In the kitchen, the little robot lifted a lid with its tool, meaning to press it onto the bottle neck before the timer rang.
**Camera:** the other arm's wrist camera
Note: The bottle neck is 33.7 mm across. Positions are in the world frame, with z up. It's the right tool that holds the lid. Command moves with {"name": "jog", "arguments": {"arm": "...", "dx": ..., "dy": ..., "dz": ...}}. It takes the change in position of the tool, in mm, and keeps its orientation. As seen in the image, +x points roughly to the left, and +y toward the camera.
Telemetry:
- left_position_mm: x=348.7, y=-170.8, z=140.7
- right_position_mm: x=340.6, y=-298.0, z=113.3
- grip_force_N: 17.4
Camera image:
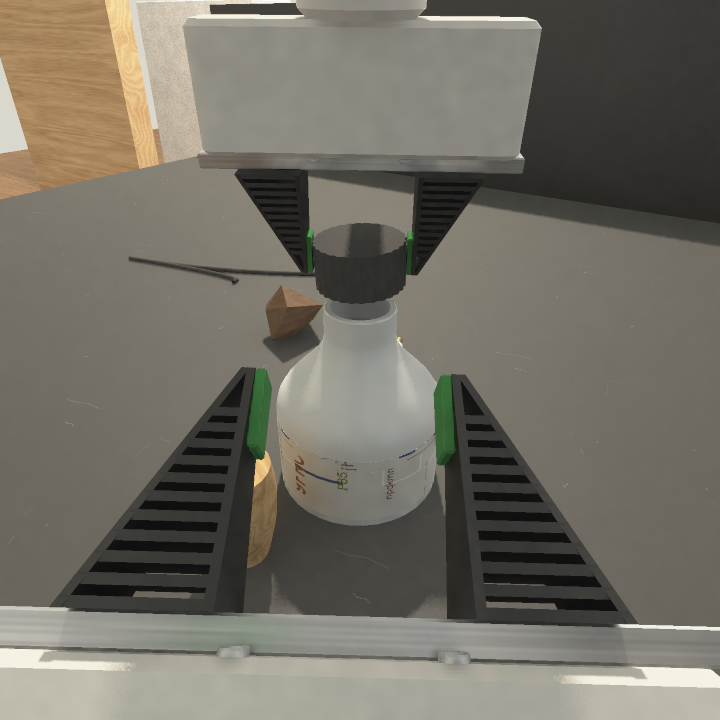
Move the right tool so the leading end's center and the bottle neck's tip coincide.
{"name": "jog", "arguments": {"arm": "right", "dx": 0.4, "dy": 5.0, "dz": -9.2}}
